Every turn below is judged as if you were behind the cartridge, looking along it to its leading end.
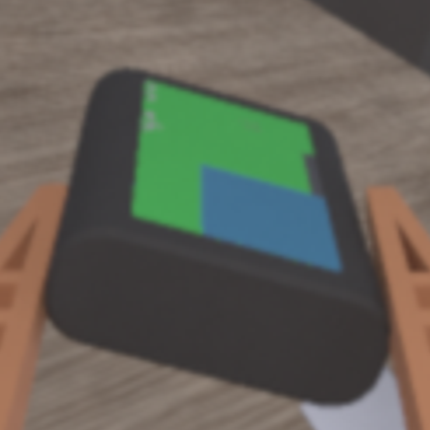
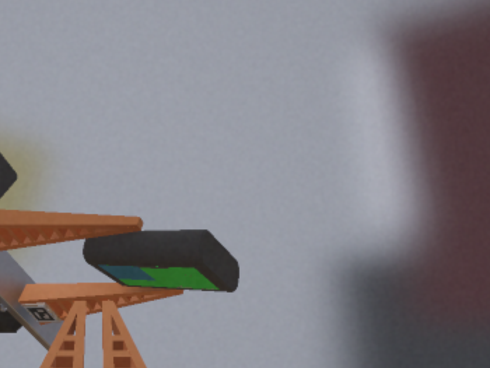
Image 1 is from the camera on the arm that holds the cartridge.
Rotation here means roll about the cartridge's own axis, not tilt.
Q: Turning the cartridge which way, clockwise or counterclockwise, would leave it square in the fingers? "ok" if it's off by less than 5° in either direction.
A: counterclockwise
